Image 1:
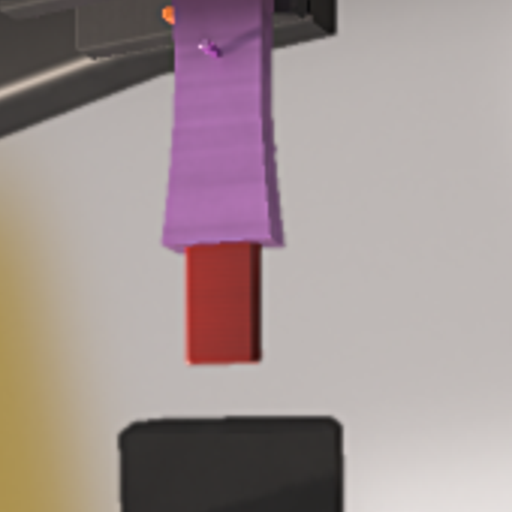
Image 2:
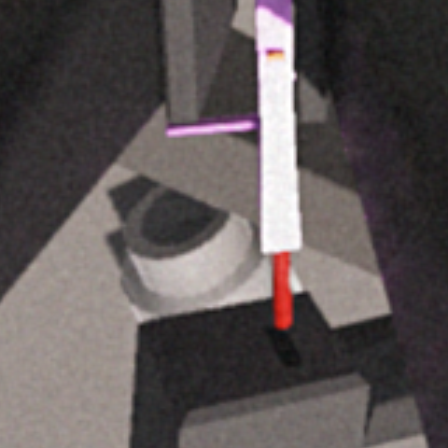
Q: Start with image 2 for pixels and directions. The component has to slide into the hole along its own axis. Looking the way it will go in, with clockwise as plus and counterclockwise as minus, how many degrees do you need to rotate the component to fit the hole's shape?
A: -16°
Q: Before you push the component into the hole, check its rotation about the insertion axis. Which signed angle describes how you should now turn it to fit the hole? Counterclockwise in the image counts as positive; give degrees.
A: +16°
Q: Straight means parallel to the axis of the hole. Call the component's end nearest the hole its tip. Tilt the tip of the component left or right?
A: Left
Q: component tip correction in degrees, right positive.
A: -6
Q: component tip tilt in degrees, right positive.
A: 6
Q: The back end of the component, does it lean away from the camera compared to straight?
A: No
